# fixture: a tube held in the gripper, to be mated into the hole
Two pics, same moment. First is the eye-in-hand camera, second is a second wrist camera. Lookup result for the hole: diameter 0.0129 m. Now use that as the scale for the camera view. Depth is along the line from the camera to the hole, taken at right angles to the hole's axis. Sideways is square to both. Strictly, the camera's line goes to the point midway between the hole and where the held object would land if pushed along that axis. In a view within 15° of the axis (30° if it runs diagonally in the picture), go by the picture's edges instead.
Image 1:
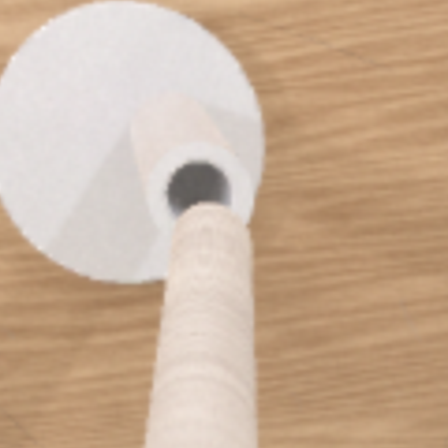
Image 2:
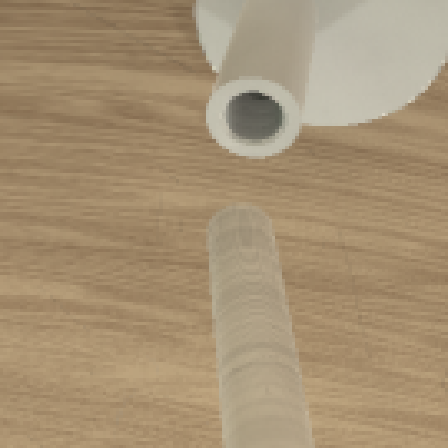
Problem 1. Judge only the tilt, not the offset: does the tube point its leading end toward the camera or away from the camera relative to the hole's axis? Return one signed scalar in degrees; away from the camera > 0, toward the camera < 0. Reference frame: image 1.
-4.8
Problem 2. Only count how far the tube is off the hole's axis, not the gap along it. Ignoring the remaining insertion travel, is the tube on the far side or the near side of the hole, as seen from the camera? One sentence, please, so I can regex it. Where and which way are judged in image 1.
It is on the near side.
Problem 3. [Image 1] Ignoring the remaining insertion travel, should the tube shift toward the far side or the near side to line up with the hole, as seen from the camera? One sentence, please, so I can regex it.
It should shift toward the far side.
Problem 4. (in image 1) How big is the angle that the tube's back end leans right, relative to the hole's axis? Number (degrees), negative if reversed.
-11.9
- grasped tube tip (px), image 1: (211, 240)
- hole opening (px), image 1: (200, 195)
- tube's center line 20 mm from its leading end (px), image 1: (208, 305)
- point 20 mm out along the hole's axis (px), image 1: (213, 225)
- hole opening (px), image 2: (253, 118)
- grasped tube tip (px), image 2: (240, 231)
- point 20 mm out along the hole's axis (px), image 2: (241, 165)
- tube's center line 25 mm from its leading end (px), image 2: (250, 307)
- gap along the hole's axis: 0.0380 m
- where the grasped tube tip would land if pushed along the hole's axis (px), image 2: (262, 132)
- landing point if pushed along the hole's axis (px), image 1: (185, 181)
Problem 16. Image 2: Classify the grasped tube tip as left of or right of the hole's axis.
right
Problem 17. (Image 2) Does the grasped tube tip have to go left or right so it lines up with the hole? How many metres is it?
0.0026 m left
